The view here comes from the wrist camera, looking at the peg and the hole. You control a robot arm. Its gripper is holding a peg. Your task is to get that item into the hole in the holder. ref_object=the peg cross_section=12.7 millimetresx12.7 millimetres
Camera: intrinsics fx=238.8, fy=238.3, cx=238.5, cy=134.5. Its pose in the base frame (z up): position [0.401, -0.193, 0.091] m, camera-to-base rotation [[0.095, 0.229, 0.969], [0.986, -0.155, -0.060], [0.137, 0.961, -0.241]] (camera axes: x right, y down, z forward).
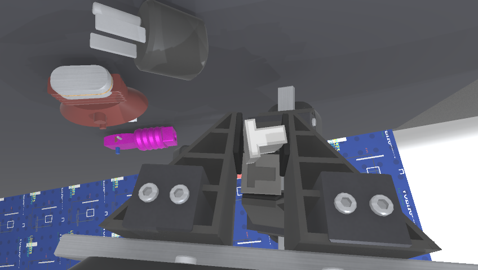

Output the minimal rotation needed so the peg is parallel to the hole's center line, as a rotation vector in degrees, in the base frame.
[0, 0, 6]

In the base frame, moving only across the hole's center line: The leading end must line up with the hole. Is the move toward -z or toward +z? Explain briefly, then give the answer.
Move to the right ≈ 1.1 mm, along [0.01, 0.99, 0.14]
Move toward the bottom of the picture ≈ 11.0 mm, along [0.06, -0.14, 0.99]
z: 1.1 × 0.14 + 11.0 × 0.99 = 11.0 mm
Answer: +z

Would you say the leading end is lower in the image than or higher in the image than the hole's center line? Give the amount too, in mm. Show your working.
Leading end at [258, 147], hole at [261, 173]
Gap along the axis ≈ 8.0 mm
Pushed straight in, it lands at [258, 149]
Its miss has a component of 23.7 px toward the top of the picture
Scale that way ≈ 2.15 px/mm
Offset = 23.7 / 2.15 = 11.0 mm
Answer: higher, 11.0 mm

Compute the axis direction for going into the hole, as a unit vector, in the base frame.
[1.00, 0.00, -0.06]

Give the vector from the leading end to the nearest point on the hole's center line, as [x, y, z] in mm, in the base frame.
[0.6, -0.4, 11.1]

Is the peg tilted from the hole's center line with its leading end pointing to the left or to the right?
left

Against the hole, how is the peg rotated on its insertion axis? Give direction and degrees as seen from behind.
Anticlockwise 10°

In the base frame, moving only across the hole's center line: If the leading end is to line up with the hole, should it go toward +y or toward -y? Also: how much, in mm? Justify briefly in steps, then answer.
Move to the right ≈ 1.1 mm, along [0.01, 0.99, 0.14]
Move toward the bottom of the picture ≈ 11.0 mm, along [0.06, -0.14, 0.99]
y: 1.1 × 0.99 + 11.0 × -0.14 = -0.5 mm
Answer: -y, 0.5 mm
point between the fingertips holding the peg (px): [261, 126]
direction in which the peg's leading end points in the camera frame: [-0.02, 0.19, 0.98]
